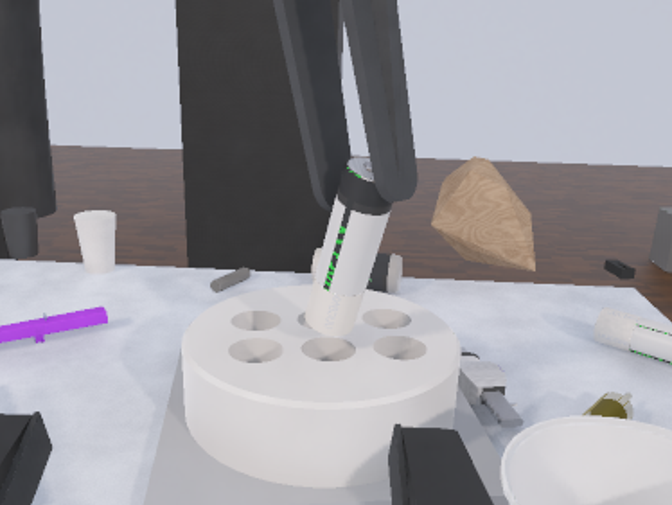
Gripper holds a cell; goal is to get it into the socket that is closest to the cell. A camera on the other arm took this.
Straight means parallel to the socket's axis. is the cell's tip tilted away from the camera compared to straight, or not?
yes
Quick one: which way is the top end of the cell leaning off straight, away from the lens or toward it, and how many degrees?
Toward the lens, 12°
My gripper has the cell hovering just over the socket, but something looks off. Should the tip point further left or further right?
Further right.
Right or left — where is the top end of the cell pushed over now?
It is pushed over to the right.
